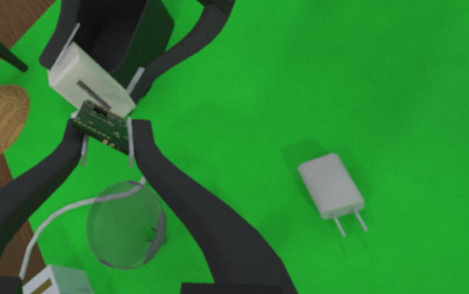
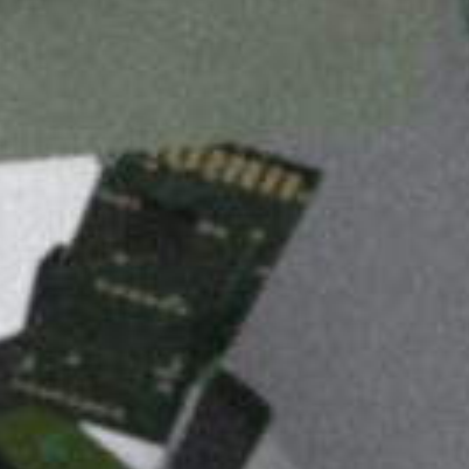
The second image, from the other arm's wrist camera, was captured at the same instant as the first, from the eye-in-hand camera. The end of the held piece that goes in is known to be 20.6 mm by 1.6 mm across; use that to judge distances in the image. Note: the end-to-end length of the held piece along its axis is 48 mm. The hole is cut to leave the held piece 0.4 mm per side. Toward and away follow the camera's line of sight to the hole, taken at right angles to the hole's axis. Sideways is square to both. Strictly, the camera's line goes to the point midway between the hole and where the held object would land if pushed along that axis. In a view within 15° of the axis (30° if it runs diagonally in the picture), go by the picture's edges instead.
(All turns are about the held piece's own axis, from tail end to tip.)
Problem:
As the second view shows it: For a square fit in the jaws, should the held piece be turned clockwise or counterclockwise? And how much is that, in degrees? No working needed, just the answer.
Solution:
Clockwise, 27°
